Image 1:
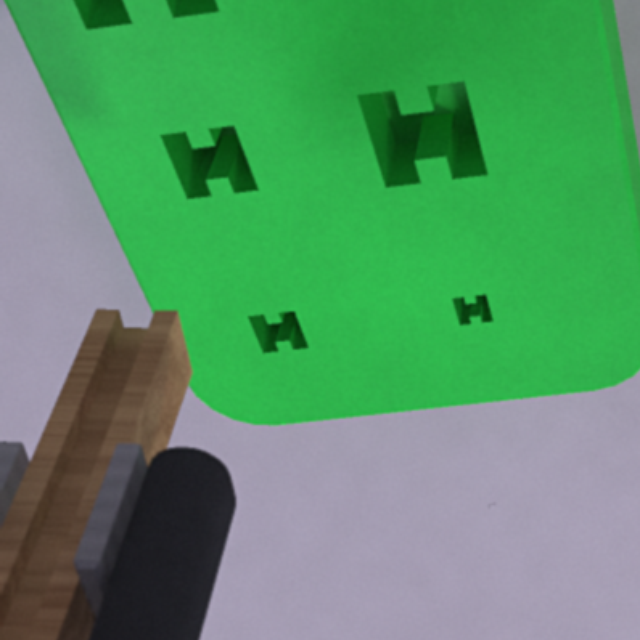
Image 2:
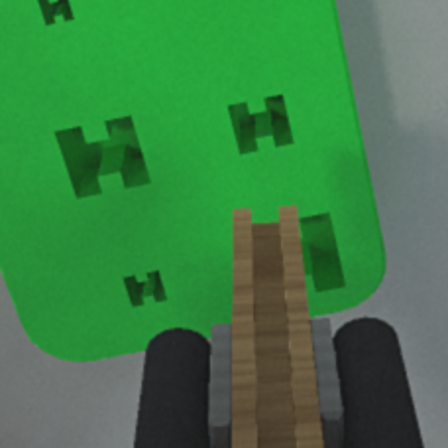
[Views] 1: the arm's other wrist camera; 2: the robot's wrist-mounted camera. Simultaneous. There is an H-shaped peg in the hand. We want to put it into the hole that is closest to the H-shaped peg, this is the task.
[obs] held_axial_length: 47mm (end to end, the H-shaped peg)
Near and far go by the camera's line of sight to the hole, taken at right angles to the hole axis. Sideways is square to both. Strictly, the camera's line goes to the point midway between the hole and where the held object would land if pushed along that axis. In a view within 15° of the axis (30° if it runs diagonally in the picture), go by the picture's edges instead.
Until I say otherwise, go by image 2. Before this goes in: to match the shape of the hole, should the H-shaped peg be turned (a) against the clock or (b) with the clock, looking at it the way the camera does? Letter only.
a

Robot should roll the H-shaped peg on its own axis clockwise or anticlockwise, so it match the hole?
anticlockwise

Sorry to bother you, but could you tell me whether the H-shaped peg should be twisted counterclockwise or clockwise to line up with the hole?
Counterclockwise
